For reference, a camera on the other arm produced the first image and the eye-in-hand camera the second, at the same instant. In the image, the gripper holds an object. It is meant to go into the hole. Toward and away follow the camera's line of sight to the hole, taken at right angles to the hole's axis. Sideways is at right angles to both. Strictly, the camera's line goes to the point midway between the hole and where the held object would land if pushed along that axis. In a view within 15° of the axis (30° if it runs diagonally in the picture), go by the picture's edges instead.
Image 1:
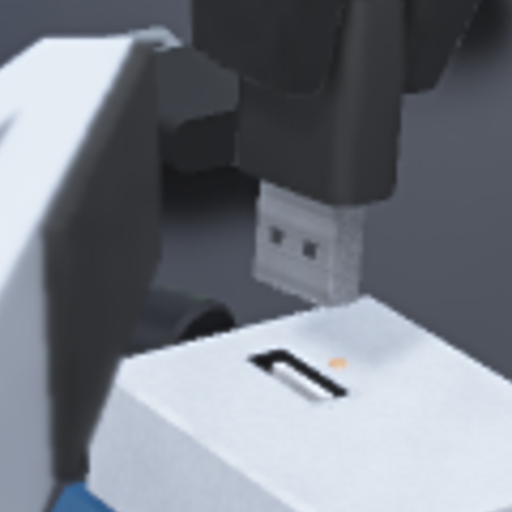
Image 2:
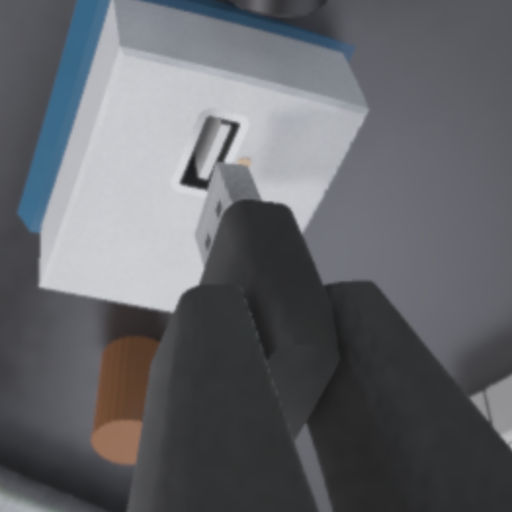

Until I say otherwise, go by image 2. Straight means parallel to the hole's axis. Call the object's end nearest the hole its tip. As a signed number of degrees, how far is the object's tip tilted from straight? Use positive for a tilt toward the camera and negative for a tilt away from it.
-3°
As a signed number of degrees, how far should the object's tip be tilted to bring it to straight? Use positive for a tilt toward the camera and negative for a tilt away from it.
+3°
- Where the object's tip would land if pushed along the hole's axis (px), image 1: x=297, y=374
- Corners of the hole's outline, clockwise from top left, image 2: x=207, y=114, x=242, y=122, x=210, y=192, x=177, y=184
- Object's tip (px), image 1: x=305, y=290
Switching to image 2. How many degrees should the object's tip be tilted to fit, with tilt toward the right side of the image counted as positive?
5°
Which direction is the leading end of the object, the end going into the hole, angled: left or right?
left
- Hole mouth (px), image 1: x=297, y=375
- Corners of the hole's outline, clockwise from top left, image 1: x=243, y=358, x=282, y=347, x=353, y=394, x=314, y=405
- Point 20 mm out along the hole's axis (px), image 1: x=313, y=204
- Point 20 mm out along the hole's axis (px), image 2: x=228, y=255
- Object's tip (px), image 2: x=220, y=200
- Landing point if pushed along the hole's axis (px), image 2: x=210, y=153
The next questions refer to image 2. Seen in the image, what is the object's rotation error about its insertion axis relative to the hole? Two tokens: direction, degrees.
anticlockwise 5
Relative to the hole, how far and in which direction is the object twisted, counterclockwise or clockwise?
It's twisted 5° counterclockwise.
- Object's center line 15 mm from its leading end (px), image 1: x=315, y=155
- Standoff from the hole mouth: 9.9 mm
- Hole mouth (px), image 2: x=209, y=154
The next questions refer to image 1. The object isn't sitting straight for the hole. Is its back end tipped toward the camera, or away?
Away
